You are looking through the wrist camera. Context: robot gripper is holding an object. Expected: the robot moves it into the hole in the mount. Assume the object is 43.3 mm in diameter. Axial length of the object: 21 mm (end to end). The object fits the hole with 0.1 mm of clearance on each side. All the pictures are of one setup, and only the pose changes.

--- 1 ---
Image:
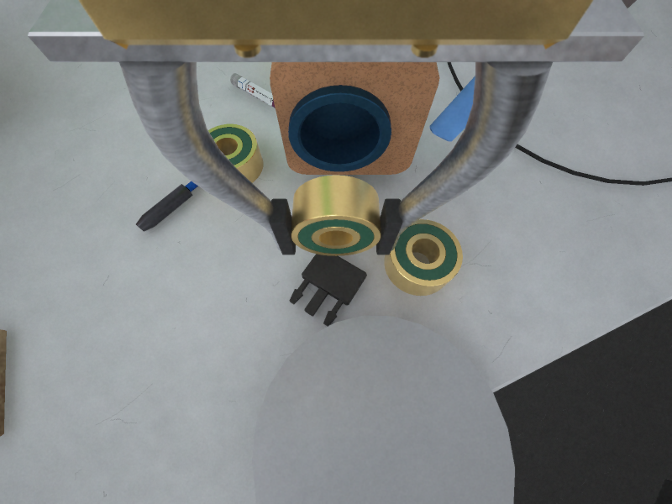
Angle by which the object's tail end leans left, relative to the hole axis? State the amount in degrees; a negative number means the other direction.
0.0
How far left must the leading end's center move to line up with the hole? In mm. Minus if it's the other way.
-2.2
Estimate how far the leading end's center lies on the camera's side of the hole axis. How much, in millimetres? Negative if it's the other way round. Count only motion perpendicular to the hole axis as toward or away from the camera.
-4.5
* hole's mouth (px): (339,139)
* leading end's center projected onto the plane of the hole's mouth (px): (336,145)
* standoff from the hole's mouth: 38.0 mm

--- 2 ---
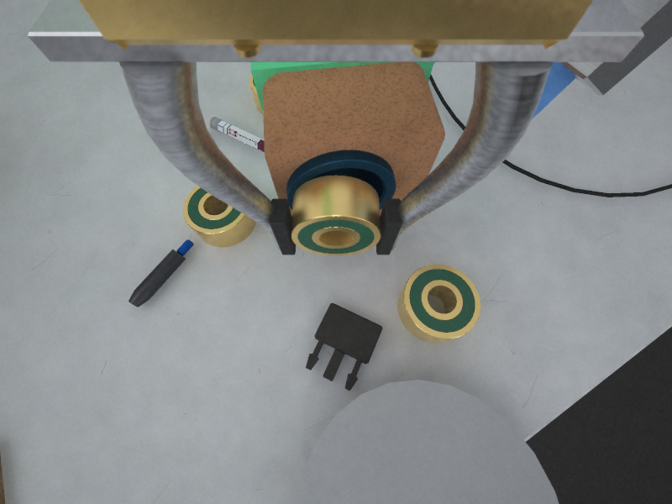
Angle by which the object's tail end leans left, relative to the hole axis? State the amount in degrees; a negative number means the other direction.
6.8
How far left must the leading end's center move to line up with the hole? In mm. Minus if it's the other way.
-3.4
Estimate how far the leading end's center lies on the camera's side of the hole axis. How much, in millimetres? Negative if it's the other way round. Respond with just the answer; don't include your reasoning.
0.7
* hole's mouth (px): (341,197)
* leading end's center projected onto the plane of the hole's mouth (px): (335,197)
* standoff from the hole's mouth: 2.7 mm

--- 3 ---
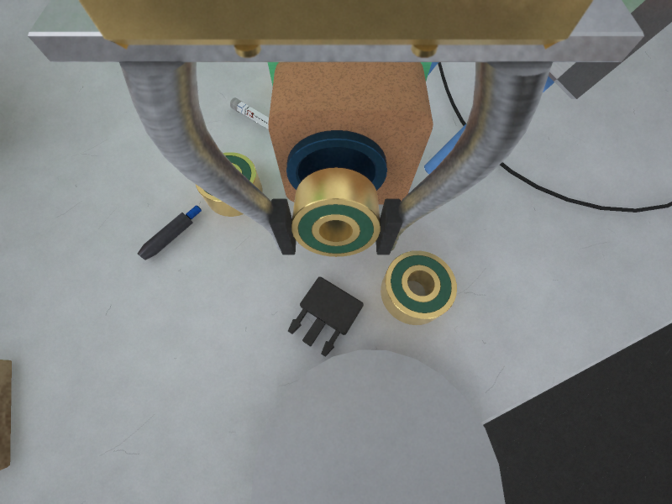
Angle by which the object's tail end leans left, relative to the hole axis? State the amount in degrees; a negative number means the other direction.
0.7
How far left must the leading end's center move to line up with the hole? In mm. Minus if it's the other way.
-0.2
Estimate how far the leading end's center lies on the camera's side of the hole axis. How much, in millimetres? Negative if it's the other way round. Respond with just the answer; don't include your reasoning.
3.3
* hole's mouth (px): (336,176)
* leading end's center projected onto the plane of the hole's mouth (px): (336,172)
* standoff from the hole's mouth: 18.7 mm

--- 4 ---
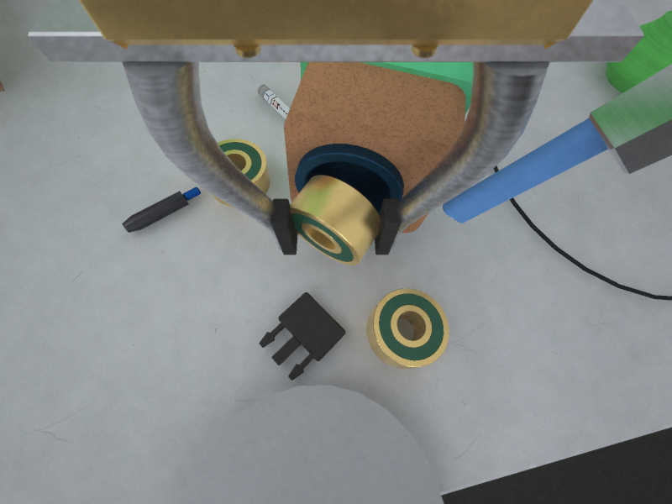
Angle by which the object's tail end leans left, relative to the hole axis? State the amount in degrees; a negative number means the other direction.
20.6
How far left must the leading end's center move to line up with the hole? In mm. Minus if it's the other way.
0.1
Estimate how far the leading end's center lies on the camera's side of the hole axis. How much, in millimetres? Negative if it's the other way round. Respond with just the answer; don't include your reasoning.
0.0
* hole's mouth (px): (347,193)
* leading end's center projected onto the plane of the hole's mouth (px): (347,193)
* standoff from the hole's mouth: 8.6 mm
